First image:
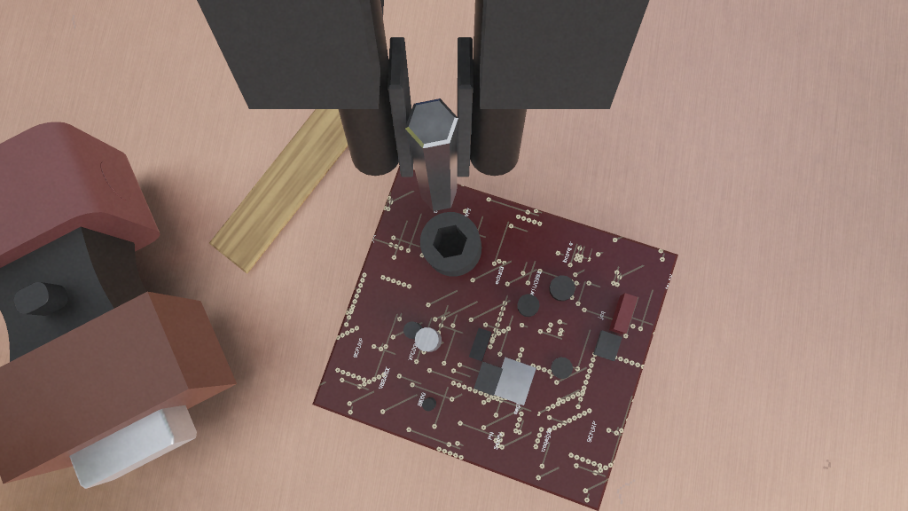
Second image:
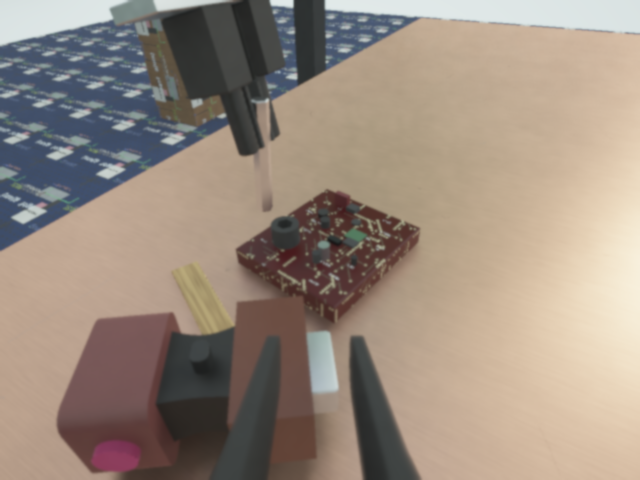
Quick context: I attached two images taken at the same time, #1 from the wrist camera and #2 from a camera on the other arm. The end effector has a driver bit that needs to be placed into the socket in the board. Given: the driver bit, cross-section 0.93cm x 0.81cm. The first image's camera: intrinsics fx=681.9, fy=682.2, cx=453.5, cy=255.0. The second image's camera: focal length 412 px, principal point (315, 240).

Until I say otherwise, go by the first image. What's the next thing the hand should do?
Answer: Tilt the driver bit's top 5° left, pivoting on its tip. Move the driver bit 2.0 mm right and 10.7 mm down in the image. Then push it straight in.

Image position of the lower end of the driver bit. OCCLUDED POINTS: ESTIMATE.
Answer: (439, 194)

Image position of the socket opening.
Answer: (449, 241)

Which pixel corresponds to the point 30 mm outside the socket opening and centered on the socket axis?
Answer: (438, 219)

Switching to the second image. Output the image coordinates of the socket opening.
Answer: (284, 223)

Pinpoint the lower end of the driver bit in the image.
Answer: (264, 208)

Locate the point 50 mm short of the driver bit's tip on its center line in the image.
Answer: (260, 121)

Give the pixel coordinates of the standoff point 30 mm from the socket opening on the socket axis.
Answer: (280, 178)

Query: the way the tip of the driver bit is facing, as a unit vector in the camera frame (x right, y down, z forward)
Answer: [-0.03, 0.82, 0.57]

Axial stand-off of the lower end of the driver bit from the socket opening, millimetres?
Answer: 9.5 mm

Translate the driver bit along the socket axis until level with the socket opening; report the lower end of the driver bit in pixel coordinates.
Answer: (266, 222)

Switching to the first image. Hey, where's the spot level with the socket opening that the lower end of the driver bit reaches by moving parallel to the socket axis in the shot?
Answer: (442, 202)

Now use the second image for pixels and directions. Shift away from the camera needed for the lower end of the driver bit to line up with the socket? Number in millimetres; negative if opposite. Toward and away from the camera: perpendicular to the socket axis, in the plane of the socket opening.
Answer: -3.5
